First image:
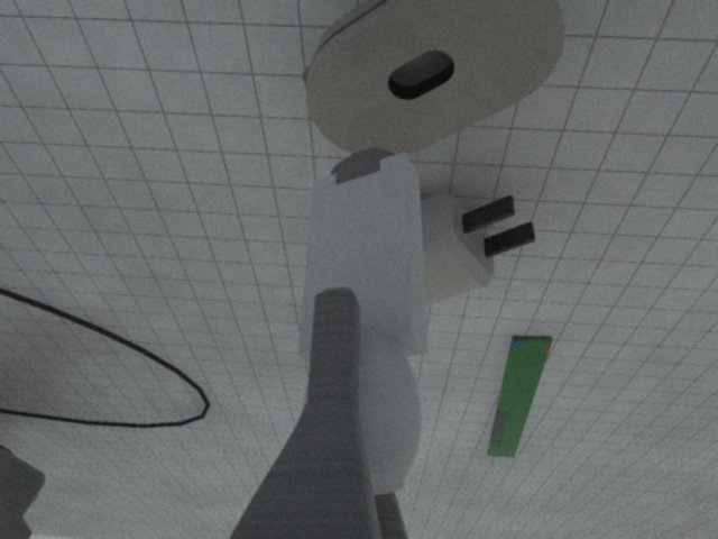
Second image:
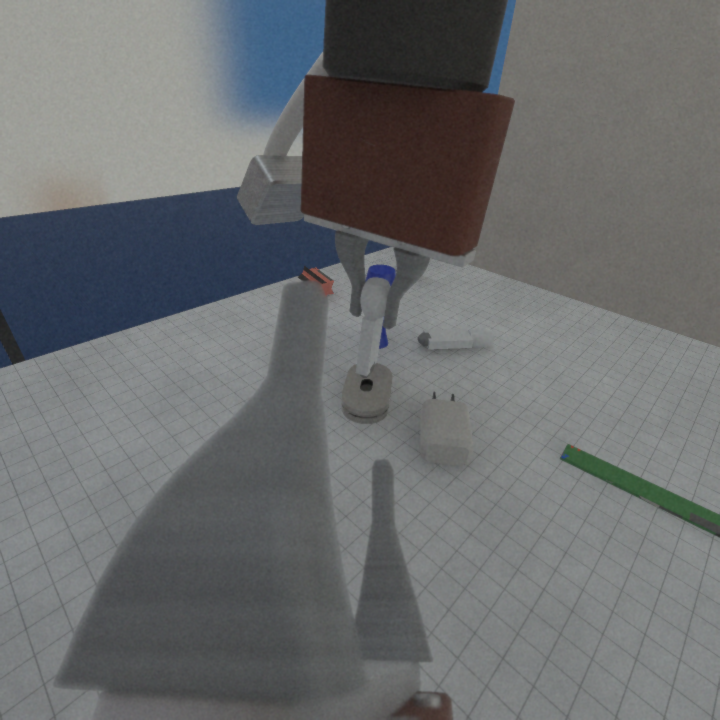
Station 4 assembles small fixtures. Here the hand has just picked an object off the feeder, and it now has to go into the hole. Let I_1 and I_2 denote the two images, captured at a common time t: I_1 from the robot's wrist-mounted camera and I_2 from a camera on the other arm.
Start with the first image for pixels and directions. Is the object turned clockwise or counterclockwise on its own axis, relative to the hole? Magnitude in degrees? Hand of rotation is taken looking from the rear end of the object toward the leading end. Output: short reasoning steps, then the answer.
Across its leading end, its midline runs from [350, 162] to [382, 151]
Matched to the hole, that would run from [352, 164] to [380, 149]
So it's rolled about 12° clockwise
So: 12° clockwise
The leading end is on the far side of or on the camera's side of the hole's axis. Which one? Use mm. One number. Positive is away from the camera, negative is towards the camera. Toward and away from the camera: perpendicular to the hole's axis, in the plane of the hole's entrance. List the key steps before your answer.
The first image: leading end at [366, 157], hole at [420, 76]
The second image: leading end at [365, 375], hole at [366, 385]
Let g be the gap along the axis, d the offset away from the first image's camera, and s the offset to the right in the first image
s ≈ -10.2 mm
In the first image it looks 15.8 mm out along the axis: 0.57 g + 0.82 d + 0.06 s = 15.8
In the second image it looks 6.5 mm out along the axis: 0.8 g - 0.41 d + 0.45 s = 6.5
Solving: g = 17.8 mm, d = 7.7 mm
So: 7.7
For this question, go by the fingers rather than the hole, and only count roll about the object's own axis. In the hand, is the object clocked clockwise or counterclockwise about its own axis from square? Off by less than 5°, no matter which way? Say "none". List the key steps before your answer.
Across its leading end, its midline runs from [350, 162] to [382, 151]
Square in the fingers, that would run from [349, 159] to [383, 154]
So it's rolled about 13° counterclockwise
So: counterclockwise
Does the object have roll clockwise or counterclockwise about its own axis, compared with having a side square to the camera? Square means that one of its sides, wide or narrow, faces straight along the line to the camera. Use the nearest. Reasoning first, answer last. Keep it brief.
Across its leading end, its midline runs from [350, 162] to [382, 151]
Square to the camera, that would run from [349, 156] to [383, 157]
So it's rolled about 25° counterclockwise
So: counterclockwise
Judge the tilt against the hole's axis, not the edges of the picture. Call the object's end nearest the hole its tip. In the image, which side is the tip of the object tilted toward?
Left
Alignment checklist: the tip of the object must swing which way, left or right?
right
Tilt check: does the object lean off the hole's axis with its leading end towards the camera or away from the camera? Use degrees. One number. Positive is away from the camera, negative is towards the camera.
-1
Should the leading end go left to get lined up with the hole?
no
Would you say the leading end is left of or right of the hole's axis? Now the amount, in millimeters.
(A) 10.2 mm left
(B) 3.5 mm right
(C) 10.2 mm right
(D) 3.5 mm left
A
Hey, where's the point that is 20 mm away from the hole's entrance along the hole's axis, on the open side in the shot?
[418, 138]
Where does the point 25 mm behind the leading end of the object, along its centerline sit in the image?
[364, 254]
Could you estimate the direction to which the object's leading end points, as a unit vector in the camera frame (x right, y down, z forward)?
[0.02, -0.82, 0.57]
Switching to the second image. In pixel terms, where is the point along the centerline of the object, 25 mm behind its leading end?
[369, 342]
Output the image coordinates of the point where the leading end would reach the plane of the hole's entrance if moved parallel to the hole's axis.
[364, 396]
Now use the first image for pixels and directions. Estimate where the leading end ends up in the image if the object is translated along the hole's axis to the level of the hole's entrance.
[372, 102]
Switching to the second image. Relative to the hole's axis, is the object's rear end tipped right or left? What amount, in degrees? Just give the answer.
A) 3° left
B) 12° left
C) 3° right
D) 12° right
C
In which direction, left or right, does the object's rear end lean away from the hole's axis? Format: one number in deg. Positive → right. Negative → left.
3
